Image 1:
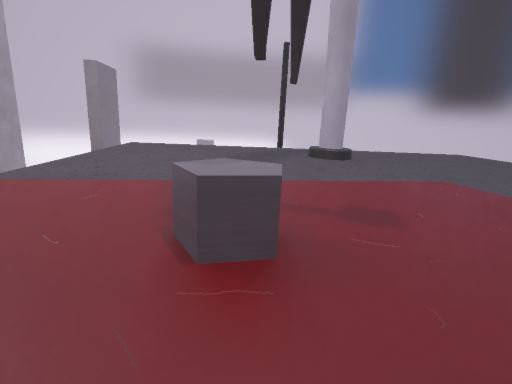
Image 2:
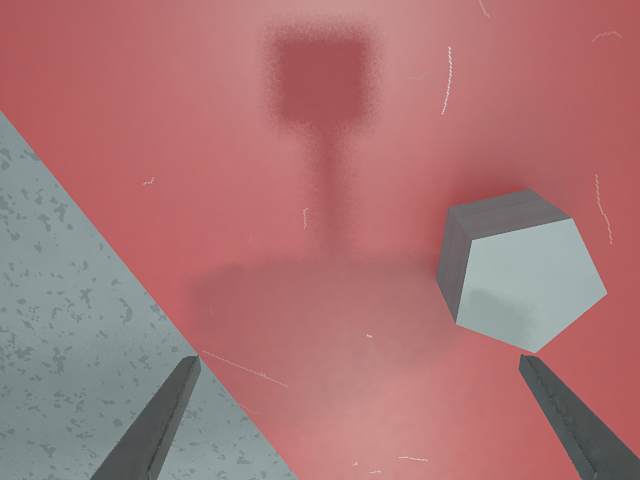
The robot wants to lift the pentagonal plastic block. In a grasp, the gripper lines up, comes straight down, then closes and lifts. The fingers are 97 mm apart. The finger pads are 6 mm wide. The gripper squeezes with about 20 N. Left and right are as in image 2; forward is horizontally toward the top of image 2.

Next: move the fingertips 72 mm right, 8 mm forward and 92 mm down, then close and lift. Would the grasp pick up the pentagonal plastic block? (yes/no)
yes

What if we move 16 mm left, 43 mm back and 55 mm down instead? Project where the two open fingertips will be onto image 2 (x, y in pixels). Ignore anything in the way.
(205, 366) and (422, 366)

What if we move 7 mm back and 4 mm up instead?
(199, 388) and (520, 388)
